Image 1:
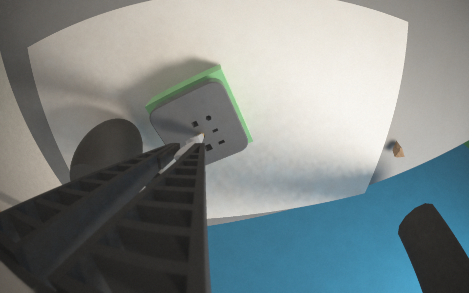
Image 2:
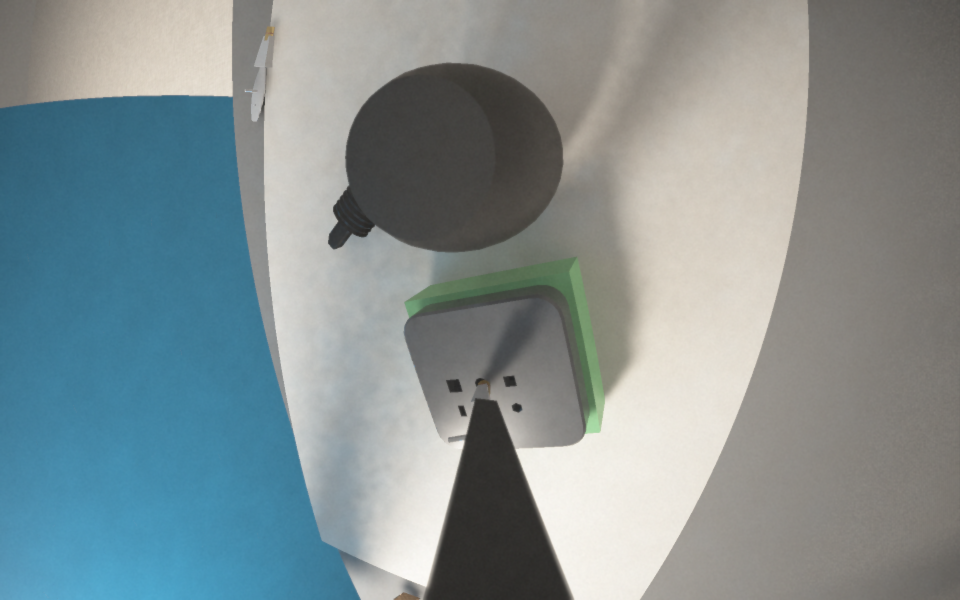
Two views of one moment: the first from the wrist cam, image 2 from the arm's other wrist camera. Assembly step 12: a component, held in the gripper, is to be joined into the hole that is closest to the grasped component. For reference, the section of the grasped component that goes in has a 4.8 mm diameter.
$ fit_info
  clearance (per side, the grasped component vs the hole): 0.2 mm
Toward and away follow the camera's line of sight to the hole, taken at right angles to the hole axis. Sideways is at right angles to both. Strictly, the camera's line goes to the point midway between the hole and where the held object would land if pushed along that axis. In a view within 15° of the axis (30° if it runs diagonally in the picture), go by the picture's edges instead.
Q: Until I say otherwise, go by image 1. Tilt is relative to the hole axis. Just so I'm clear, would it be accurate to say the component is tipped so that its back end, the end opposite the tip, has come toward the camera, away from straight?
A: Yes
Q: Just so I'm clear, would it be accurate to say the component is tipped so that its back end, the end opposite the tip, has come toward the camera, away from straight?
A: Yes
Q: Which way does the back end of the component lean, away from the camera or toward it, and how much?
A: Toward the camera, 15 degrees.
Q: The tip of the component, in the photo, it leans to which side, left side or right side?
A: right
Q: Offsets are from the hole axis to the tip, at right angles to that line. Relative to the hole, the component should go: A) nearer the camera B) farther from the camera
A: B
